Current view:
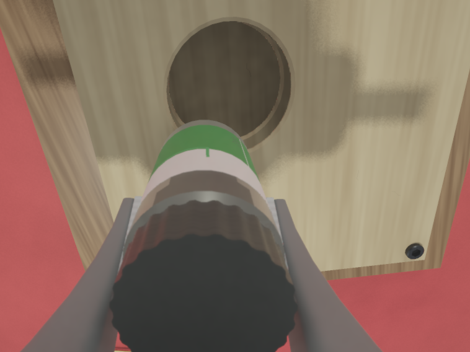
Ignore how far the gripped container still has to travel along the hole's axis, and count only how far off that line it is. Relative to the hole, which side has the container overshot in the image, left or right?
Left
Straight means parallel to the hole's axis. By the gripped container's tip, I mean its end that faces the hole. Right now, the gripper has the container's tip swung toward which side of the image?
Right
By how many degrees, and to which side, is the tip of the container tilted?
2° to the right
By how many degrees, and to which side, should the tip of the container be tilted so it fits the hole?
2° to the left
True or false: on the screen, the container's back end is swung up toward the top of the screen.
True
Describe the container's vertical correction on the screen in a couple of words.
Move it up
